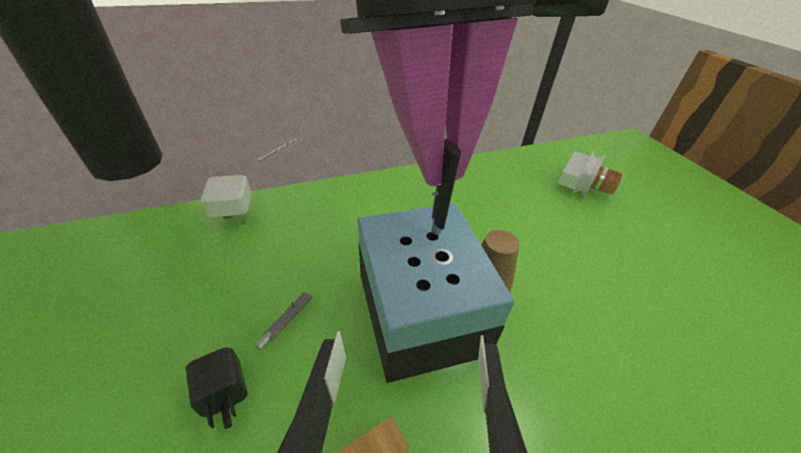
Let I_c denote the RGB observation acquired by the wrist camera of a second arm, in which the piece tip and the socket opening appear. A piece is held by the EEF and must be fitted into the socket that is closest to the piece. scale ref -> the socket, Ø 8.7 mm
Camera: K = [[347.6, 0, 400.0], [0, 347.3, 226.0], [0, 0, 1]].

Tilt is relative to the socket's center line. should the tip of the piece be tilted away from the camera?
yes

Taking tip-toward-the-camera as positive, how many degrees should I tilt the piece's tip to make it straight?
-3 degrees

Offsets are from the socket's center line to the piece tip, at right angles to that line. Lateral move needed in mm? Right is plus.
-2.1 mm

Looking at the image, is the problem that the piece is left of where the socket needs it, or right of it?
It's right of it.

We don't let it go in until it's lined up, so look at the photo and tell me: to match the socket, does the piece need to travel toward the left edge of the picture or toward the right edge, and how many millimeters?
Toward the left edge, 2.1 mm

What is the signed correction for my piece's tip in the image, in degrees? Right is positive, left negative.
2°

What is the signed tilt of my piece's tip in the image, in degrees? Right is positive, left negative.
-2°
